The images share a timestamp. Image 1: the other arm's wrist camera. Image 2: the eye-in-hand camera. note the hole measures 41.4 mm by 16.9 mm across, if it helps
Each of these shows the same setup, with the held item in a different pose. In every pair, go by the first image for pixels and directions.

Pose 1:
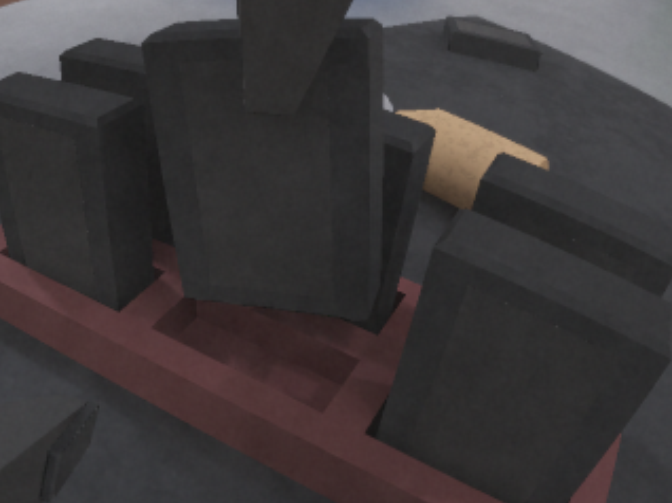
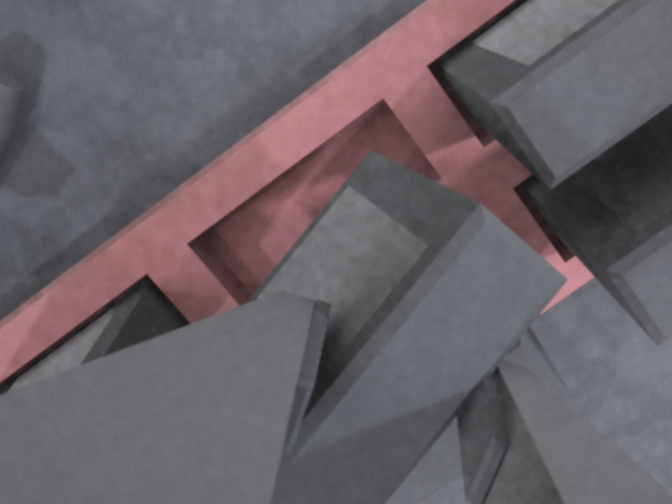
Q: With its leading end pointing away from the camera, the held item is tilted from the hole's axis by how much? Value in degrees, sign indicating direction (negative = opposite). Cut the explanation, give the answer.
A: -7
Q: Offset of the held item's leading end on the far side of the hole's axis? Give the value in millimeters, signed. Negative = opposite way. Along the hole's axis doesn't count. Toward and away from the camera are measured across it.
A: +4.4
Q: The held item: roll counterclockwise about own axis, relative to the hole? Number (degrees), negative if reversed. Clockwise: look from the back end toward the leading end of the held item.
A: +13
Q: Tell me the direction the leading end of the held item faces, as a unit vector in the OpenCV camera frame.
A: [0.07, 0.74, 0.67]

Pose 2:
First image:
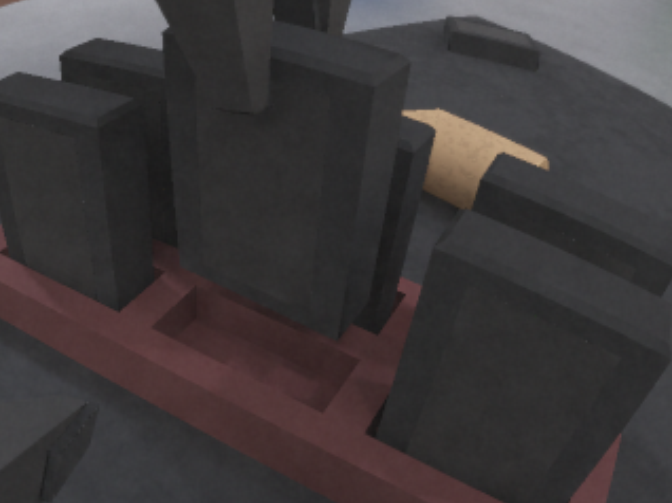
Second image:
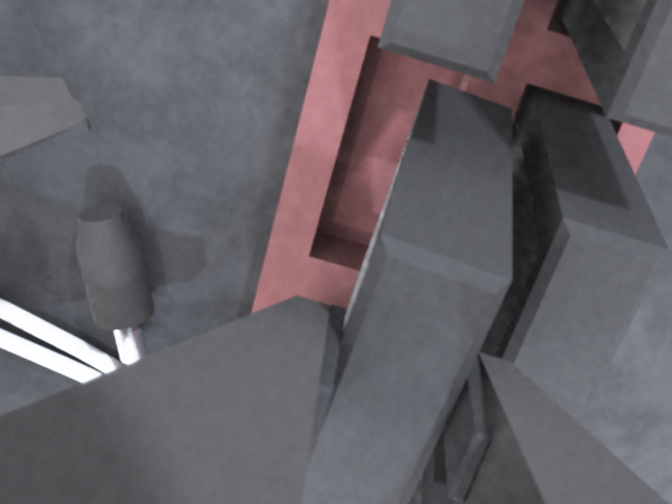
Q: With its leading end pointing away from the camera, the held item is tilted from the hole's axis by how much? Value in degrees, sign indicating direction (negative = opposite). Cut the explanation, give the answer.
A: +3
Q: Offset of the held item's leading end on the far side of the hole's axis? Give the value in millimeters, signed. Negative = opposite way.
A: +7.1
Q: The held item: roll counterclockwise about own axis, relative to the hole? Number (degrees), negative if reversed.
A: -2
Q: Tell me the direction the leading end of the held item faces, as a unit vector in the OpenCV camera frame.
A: [-0.03, 0.61, 0.79]

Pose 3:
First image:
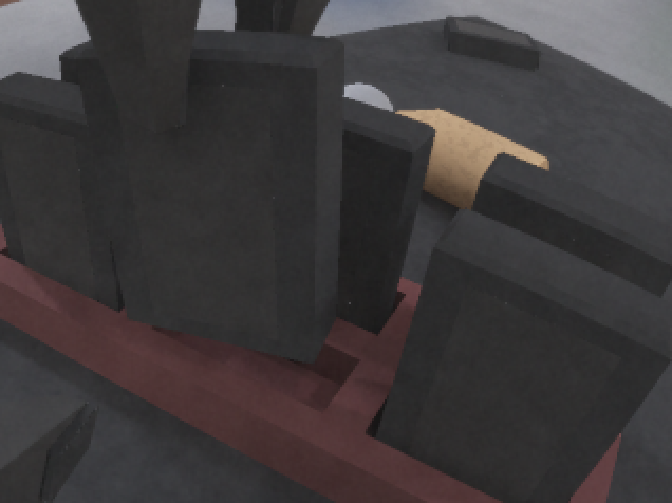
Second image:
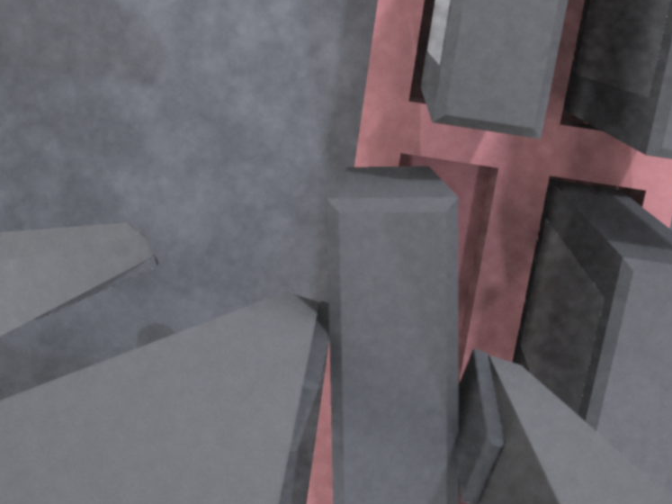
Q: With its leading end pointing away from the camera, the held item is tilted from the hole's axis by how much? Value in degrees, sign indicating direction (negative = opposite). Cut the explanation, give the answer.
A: -3
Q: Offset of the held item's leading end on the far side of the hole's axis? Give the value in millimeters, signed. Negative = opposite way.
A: -5.7
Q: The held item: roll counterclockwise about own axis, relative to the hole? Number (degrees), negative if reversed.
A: +9
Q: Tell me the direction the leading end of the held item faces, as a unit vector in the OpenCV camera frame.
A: [0.03, 0.69, 0.72]
